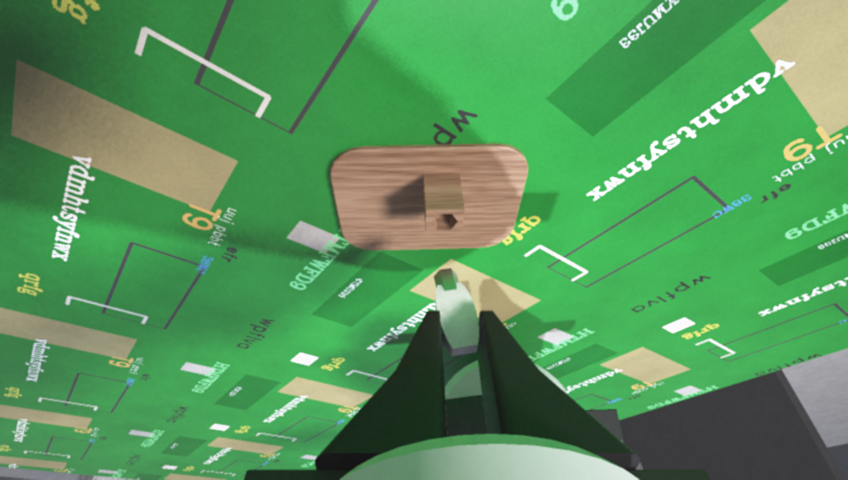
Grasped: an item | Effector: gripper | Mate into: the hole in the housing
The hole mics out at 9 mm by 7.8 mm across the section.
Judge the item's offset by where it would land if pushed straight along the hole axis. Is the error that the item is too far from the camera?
Yes
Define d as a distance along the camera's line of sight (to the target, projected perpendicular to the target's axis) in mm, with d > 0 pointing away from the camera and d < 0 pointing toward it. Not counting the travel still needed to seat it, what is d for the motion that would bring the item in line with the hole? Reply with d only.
-12
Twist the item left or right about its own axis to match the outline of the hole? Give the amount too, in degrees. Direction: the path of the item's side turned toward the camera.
0.0 degrees
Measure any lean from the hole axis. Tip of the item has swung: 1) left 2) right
1
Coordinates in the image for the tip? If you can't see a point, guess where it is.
(444, 274)
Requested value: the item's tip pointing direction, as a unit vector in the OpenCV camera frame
[-0.17, -0.77, 0.62]
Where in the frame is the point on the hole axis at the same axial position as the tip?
(447, 251)
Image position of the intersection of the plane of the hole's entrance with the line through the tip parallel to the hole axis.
(442, 245)
